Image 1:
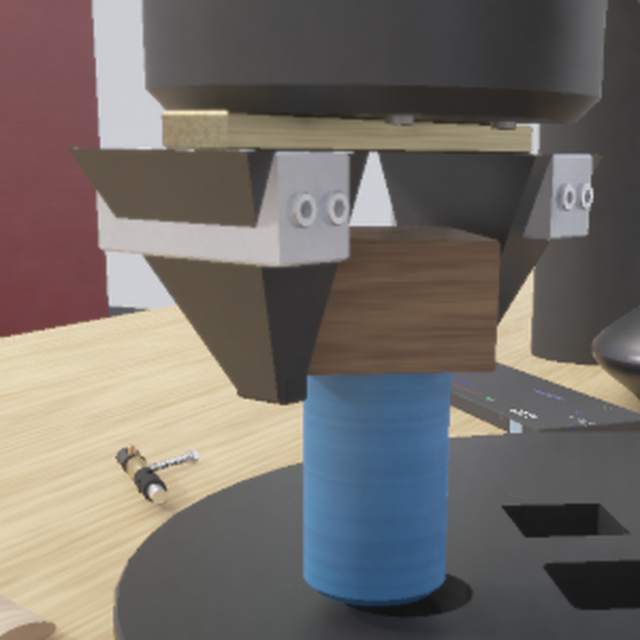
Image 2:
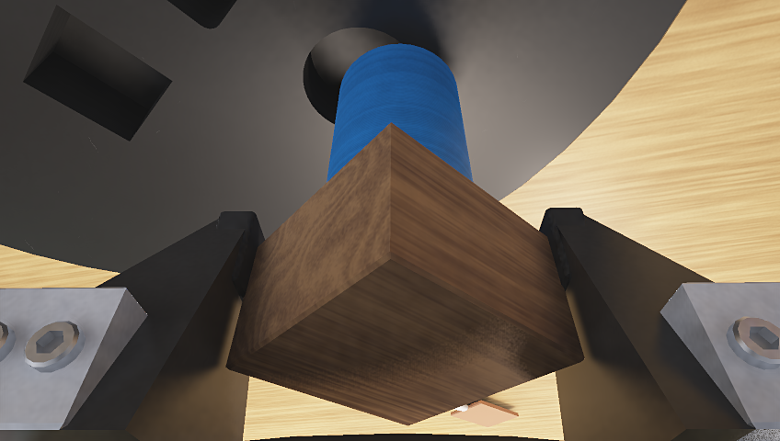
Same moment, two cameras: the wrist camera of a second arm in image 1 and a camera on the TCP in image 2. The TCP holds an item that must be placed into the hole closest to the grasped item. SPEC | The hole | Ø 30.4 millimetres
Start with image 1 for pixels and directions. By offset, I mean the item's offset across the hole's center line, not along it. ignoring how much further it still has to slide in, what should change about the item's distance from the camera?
make it farther

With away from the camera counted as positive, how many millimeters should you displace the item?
7.4 mm
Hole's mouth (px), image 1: (404, 591)
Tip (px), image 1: (374, 583)
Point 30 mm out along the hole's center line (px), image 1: (406, 458)
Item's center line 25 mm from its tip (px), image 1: (376, 470)
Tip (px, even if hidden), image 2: (398, 95)
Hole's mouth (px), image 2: (361, 84)
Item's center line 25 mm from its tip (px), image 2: (399, 158)
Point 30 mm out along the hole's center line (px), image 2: (354, 158)
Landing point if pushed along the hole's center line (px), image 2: (398, 86)
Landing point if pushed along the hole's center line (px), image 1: (374, 602)

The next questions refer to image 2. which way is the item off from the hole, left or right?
right

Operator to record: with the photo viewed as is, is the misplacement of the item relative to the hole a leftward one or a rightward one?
Rightward
